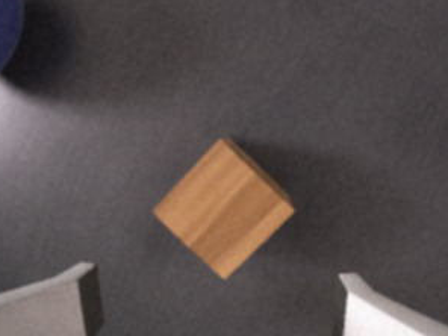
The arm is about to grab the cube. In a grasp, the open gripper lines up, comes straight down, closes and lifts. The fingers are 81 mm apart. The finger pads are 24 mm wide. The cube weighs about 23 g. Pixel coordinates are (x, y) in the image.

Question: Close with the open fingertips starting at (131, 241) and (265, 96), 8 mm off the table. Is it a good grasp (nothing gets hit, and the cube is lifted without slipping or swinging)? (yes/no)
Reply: yes
